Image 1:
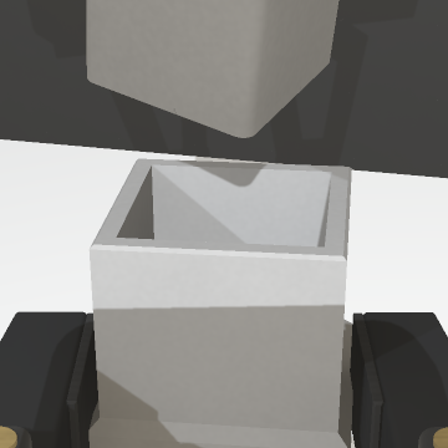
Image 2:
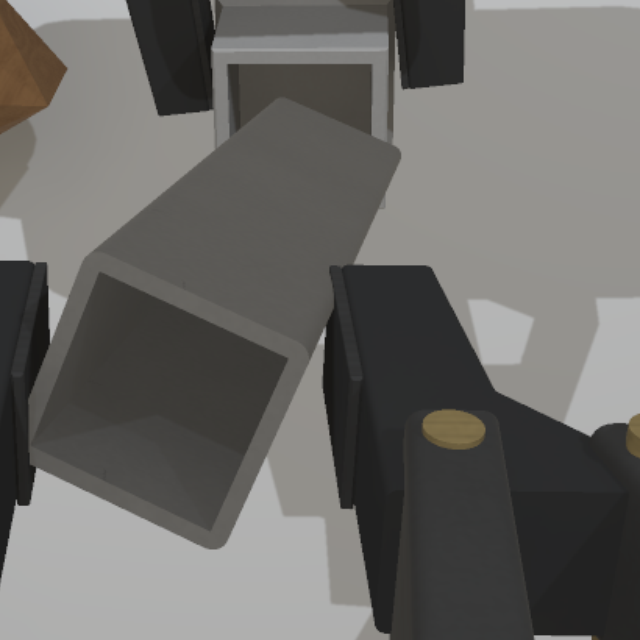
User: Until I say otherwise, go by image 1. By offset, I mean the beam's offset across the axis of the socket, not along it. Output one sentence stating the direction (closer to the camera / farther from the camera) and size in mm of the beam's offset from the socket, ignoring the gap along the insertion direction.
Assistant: The beam is 2.6 mm farther from the camera.
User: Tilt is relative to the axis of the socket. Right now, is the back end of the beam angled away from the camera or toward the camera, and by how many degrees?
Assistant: Toward the camera, 14 degrees
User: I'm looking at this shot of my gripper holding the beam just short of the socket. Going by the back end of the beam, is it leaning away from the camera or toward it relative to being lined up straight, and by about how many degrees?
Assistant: Toward the camera, 14°
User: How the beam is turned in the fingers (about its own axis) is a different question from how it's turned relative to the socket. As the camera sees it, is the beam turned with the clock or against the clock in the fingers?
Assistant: with
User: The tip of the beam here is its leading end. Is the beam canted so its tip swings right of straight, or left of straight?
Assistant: Left
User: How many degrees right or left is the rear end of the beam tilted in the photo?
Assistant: 4° right.
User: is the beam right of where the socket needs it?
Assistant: no
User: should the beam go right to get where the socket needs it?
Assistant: yes
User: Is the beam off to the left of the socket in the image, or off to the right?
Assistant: It's off to the left.
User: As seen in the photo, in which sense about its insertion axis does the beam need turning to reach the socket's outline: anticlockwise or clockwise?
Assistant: anticlockwise
